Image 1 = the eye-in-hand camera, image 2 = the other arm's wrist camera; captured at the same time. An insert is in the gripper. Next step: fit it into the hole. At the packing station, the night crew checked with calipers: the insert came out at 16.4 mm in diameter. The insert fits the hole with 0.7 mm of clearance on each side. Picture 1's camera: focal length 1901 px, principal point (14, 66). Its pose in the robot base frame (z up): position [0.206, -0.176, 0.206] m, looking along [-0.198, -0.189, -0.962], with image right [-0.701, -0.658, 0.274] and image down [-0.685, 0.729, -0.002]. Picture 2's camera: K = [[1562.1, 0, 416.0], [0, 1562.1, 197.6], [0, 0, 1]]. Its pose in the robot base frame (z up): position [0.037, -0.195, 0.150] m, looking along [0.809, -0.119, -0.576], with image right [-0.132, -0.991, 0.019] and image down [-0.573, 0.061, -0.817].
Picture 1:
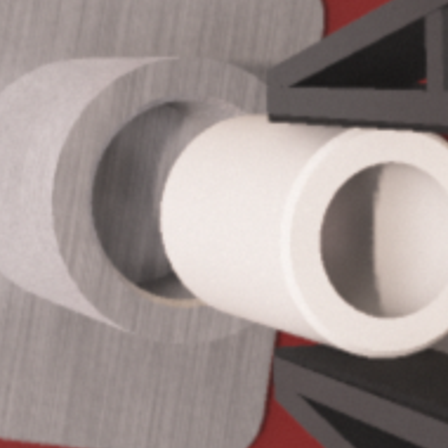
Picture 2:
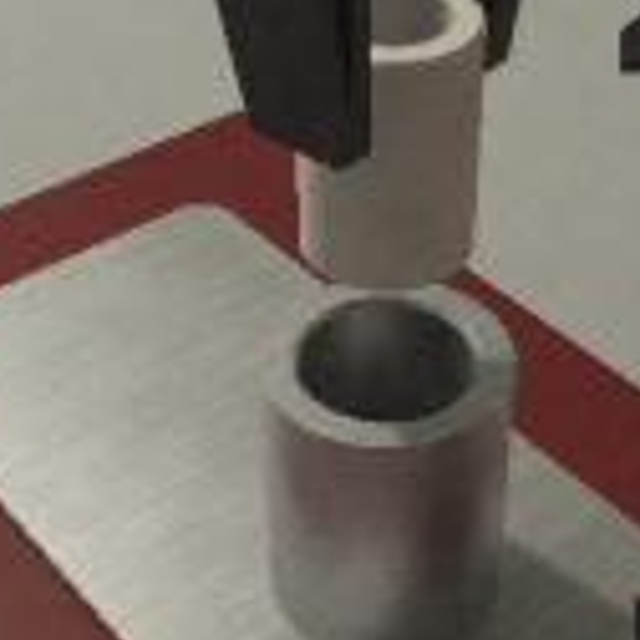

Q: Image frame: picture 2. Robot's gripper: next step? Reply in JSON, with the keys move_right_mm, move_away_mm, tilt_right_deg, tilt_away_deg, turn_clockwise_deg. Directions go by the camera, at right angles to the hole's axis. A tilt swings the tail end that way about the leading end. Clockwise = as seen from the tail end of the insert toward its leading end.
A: {"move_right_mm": 0.1, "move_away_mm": 0.2, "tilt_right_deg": 0, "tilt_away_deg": 0, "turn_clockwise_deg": 0}
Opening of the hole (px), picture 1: (188, 200)
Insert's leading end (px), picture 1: (255, 215)
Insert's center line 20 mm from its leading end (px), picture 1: (367, 236)
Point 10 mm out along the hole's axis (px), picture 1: (231, 208)
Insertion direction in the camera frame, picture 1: [-0.27, 0.00, 0.96]
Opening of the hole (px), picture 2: (387, 356)
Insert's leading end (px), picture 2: (387, 237)
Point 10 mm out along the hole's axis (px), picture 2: (388, 277)
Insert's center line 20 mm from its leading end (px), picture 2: (390, 50)
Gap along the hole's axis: 14.9 mm
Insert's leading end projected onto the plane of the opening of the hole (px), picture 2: (386, 358)
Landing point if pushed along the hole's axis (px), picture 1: (188, 203)
